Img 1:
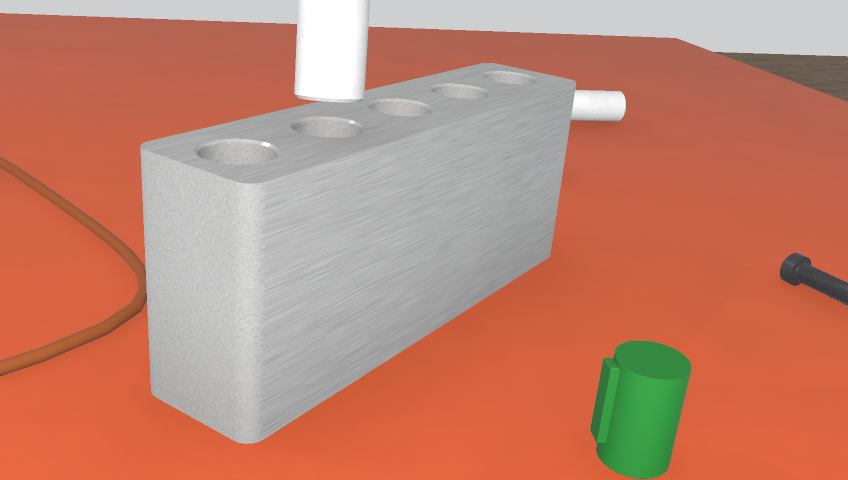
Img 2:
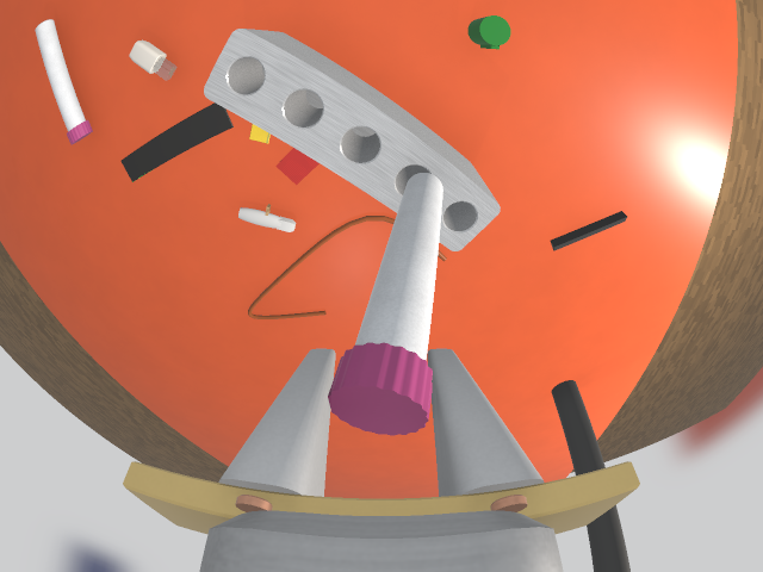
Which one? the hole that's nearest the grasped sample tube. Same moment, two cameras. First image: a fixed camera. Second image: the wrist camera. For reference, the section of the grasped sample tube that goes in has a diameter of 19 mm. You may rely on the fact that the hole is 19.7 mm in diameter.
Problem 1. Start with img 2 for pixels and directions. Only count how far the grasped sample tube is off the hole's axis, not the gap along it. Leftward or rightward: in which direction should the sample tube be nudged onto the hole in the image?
Leftward

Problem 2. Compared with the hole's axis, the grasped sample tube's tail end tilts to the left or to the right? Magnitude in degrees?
left, 10°

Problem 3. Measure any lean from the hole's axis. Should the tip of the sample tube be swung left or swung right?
It should be swung left.

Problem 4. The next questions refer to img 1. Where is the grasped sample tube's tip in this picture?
(329, 99)

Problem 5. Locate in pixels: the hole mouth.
(328, 126)

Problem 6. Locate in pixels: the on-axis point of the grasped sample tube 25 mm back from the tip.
(333, 5)

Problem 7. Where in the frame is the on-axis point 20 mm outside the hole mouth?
(330, 55)

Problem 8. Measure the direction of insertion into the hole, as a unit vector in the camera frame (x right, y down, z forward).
[-0.08, 0.92, 0.39]

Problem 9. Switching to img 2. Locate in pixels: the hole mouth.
(414, 182)

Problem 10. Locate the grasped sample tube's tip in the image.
(424, 189)

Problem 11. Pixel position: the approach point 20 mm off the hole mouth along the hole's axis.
(417, 198)

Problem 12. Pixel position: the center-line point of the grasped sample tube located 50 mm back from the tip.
(414, 240)

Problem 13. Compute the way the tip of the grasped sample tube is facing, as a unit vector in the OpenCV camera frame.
[0.19, -0.64, 0.74]

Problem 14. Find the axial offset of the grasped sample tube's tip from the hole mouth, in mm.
8.9 mm

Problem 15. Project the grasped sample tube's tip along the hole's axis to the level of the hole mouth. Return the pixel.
(422, 182)

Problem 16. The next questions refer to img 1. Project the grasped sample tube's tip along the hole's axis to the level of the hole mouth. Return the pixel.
(327, 131)

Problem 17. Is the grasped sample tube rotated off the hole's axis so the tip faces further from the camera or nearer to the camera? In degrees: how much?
nearer, 11°

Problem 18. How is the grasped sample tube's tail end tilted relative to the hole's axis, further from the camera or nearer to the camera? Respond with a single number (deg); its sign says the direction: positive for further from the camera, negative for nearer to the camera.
11
